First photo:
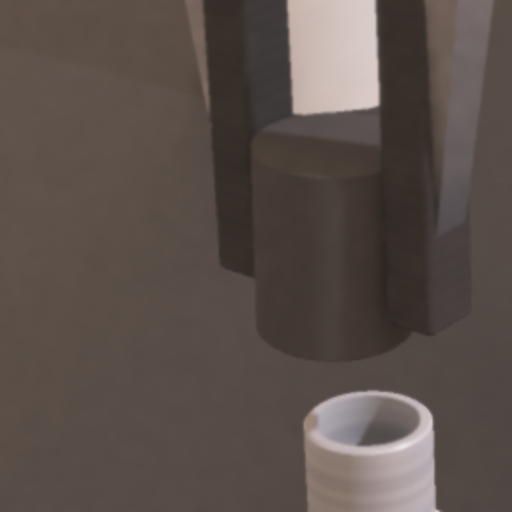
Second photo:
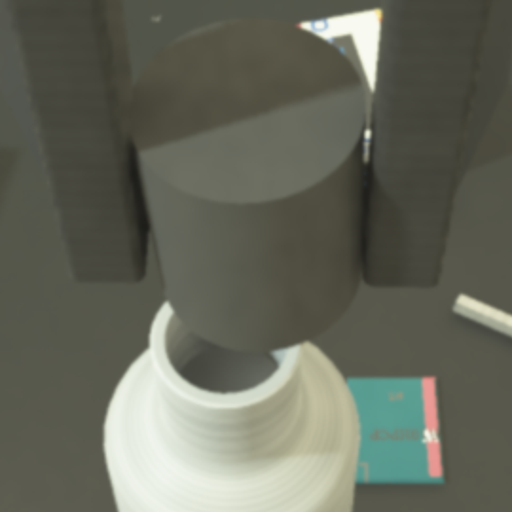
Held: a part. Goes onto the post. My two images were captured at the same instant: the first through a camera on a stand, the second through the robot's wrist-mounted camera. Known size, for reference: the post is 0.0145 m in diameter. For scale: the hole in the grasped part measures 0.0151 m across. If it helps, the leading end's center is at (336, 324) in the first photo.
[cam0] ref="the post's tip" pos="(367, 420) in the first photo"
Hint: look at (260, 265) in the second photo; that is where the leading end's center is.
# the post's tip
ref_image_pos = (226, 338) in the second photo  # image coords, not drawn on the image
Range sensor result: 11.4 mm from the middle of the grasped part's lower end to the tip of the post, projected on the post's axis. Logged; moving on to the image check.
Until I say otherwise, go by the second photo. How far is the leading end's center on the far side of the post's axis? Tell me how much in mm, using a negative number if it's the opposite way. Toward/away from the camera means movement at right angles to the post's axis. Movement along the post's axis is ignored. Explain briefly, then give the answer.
The second photo: leading end at (260, 265), post at (226, 338)
The first photo: leading end at (336, 324), post at (367, 420)
Let g be the gap along the axis, d the offset away from the second photo's camera, and s the offset to the right in the second photo
s ≈ 3.4 mm
In the second photo it looks 6.2 mm out along the axis: 0.5 g + 0.87 d - 0.02 s = 6.2
In the first photo it looks 10.8 mm out along the axis: 0.88 g - 0.38 d + 0.29 s = 10.8
Solving: g = 11.4 mm, d = 0.6 mm
Answer: 0.6
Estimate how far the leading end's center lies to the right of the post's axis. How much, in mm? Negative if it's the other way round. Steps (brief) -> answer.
Leading end at (260, 265), post at (226, 338)
Gap along the axis ≈ 11.4 mm
Pushed straight on, it lands at (262, 330)
Its miss has a component of 35.8 px to the right
Scale that way ≈ 10.53 px/mm
Offset = 35.8 / 10.53 = 3.4 mm
Answer: 3.4
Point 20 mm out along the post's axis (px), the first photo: (361, 258)
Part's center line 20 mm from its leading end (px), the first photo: (333, 160)
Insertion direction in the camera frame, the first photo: [0.03, 0.93, 0.36]
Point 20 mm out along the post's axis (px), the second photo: (219, 217)
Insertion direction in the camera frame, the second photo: [0.02, 0.54, 0.84]
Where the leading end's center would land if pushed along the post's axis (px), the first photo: (340, 415)
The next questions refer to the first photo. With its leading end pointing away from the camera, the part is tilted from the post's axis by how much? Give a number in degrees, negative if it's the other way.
2
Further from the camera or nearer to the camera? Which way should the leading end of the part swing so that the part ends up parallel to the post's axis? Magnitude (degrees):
Nearer, 2 degrees
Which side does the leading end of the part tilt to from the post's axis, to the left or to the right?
Left
